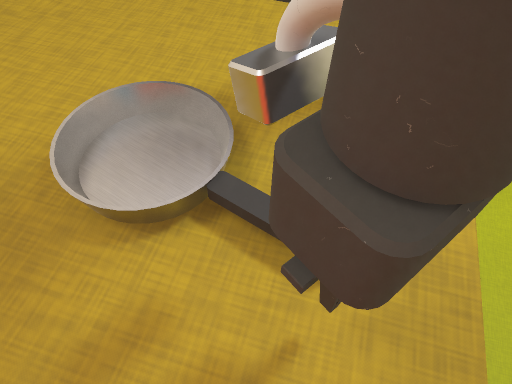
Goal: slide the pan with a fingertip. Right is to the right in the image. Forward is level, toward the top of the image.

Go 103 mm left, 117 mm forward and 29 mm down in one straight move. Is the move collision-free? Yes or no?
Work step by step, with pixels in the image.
Path of the gripper's tip: (328, 304) to (188, 182)
Height above the table: 36 mm to 7 mm
After 102 mm, a finger hits the pan at (229, 201).
Answer: No
